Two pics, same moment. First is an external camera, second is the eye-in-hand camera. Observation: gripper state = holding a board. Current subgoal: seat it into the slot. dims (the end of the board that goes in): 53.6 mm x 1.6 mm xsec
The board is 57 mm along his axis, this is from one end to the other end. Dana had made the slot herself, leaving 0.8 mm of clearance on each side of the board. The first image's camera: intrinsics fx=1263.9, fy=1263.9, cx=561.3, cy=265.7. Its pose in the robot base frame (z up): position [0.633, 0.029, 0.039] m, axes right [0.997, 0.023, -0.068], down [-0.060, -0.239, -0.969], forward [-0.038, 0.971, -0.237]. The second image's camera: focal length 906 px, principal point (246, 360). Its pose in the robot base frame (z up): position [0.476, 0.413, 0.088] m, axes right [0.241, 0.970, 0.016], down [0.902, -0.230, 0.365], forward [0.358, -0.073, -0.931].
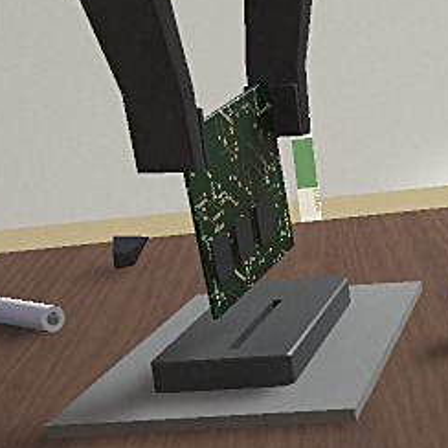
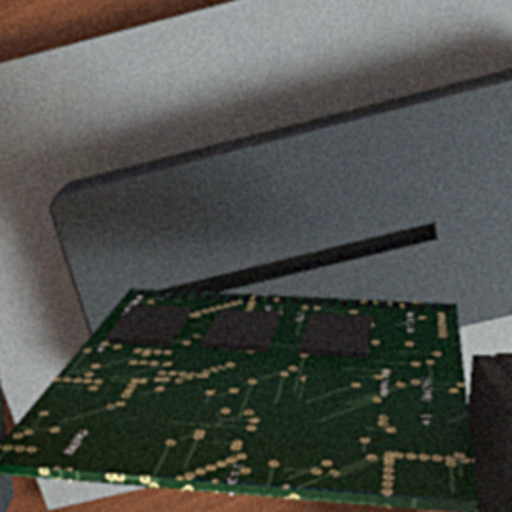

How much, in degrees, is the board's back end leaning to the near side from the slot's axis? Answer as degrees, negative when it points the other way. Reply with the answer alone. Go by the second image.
-1
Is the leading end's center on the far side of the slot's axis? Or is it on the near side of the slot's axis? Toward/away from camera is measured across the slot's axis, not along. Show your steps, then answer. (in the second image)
The second image: leading end at (289, 300), slot at (282, 268)
The first image: leading end at (256, 280), slot at (256, 322)
Let g be the gap along the axis, d the offset away from the second image's camera, and s the offset to the right in the second image
s ≈ 0.0 mm
In the second image it looks 5.3 mm out along the axis: 0.27 g + 0.96 d = 5.3
In the first image it looks 13.1 mm out along the axis: 0.97 g - 0.08 d + 0.24 s = 13.1
Solving: g = 13.6 mm, d = 1.7 mm
Answer: far side
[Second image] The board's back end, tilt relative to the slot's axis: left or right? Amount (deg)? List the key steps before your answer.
Leading end at (289, 300)
50 mm back along its center line: (233, 453)
If it were straight, that would be at (315, 434)
The difference has a component of 84.9 px left
At about 8.82 px/mm, that's 84.9 / 8.82 = 9.6 mm
Its back end leans asin(9.6 / 50) = 11° that way, so its leading end points right
Answer: left, 11°
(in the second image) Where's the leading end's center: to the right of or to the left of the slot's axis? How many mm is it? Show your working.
Leading end at (289, 300), slot at (282, 268)
Gap along the axis ≈ 13.7 mm
Pushed straight in, it lands at (284, 276)
Its miss has a component of 0.0 px right
Scale that way ≈ 5.65 px/mm
Offset = 0.0 / 5.65 = 0.0 mm
Answer: 0.0 mm
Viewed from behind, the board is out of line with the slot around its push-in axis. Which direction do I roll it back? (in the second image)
Counterclockwise
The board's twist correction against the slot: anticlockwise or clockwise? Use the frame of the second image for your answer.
The twist correction is anticlockwise.
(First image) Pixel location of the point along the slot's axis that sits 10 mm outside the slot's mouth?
(252, 292)
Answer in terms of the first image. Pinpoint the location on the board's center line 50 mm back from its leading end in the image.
(228, 129)
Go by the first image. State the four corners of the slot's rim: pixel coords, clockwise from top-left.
(272, 300), (282, 299), (238, 348), (227, 349)
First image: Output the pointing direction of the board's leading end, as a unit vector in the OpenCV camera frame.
[0.06, 0.91, 0.42]
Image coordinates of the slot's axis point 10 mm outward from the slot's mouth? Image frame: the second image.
(285, 284)
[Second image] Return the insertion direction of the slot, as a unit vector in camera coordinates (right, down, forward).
[-0.02, -0.37, 0.93]
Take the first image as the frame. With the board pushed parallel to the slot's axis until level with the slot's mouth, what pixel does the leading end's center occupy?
(261, 322)
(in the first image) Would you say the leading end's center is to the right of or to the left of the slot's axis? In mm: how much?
right, 1.5 mm
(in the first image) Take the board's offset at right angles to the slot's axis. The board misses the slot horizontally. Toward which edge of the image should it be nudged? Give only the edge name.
left
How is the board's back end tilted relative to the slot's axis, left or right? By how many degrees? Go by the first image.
left, 3°
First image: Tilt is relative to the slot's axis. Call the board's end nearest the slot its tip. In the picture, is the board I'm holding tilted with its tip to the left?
No
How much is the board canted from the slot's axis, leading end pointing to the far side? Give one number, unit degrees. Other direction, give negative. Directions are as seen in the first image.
11
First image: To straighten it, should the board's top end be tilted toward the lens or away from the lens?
Away from the lens, 11 degrees.
